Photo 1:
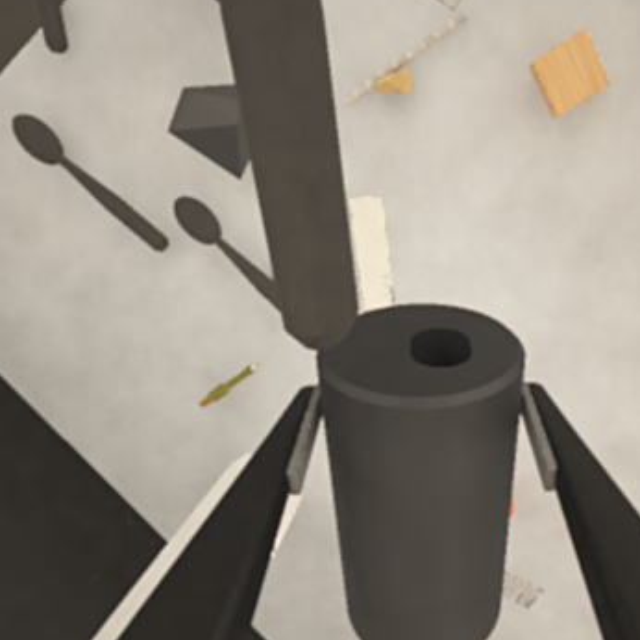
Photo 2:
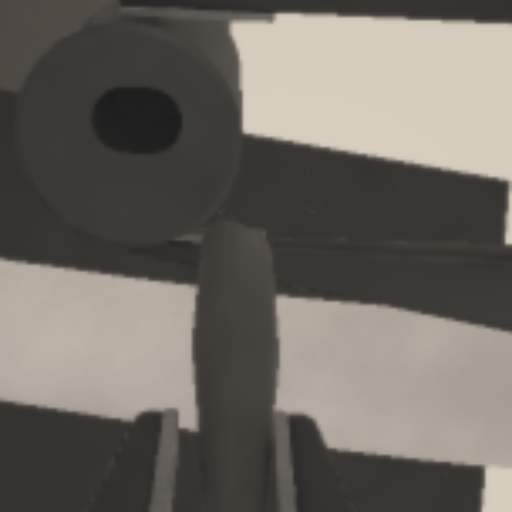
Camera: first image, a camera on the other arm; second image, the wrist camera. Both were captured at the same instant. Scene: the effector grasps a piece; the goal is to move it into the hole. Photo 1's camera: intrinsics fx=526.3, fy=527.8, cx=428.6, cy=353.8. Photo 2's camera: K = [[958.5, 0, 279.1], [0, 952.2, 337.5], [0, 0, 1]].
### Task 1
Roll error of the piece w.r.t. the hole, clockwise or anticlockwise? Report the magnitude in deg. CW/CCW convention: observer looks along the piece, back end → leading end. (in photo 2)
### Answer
30° clockwise
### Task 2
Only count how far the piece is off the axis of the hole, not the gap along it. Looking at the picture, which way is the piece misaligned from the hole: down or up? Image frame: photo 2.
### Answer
Down
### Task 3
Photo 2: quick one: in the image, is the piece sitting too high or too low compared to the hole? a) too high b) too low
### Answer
b
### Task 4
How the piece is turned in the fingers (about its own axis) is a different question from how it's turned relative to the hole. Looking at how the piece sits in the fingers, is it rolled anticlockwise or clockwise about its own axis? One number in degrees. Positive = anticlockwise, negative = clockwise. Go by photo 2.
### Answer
-30
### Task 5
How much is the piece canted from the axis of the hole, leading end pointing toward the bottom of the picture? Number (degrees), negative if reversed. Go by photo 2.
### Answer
-2
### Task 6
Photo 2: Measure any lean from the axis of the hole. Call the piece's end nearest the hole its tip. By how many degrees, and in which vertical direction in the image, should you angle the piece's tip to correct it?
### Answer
2° down
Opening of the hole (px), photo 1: x=440, y=346
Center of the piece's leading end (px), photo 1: x=325, y=338
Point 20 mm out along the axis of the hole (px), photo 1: x=441, y=258
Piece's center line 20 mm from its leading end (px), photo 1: x=307, y=223
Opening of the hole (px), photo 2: x=137, y=120
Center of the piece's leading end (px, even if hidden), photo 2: x=236, y=241
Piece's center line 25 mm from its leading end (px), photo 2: x=236, y=293
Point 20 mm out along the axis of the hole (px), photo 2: x=126, y=143
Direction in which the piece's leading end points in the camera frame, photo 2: [-0.04, -0.45, 0.89]
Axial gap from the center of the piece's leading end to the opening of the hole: 13.0 mm
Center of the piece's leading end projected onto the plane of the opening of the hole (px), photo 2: x=236, y=222
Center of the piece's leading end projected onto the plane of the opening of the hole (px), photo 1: x=332, y=401
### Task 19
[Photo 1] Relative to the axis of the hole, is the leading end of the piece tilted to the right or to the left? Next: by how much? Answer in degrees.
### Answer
2° right
